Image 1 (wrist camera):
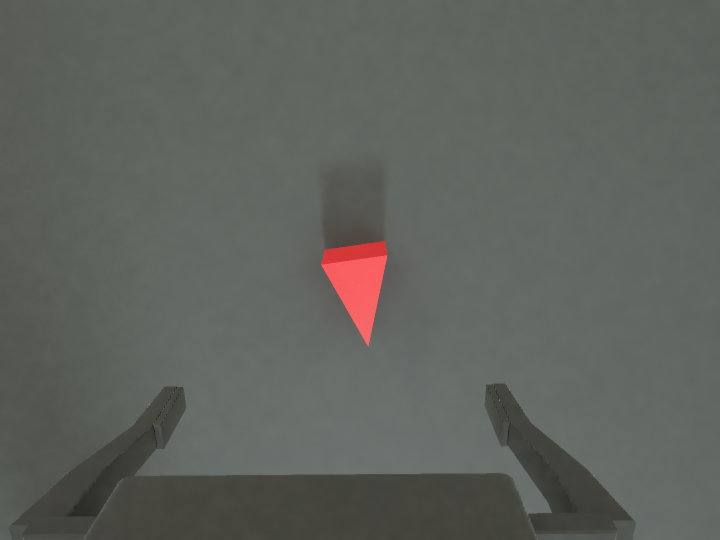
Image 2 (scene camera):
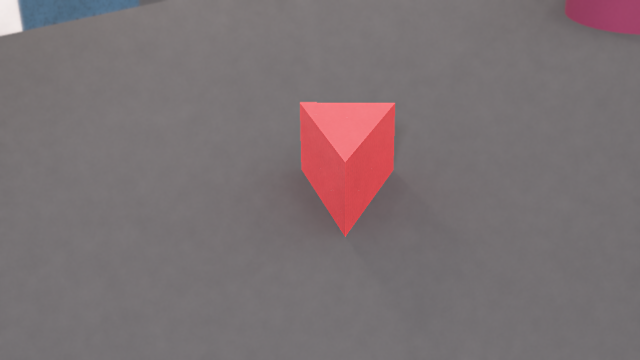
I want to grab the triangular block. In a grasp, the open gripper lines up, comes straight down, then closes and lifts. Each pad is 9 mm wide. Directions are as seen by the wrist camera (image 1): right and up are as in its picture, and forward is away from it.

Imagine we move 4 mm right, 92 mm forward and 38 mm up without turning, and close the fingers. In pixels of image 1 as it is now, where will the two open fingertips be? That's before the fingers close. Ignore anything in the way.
[250, 284] and [450, 283]

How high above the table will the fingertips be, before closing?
4 mm

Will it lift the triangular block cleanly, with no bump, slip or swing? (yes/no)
yes
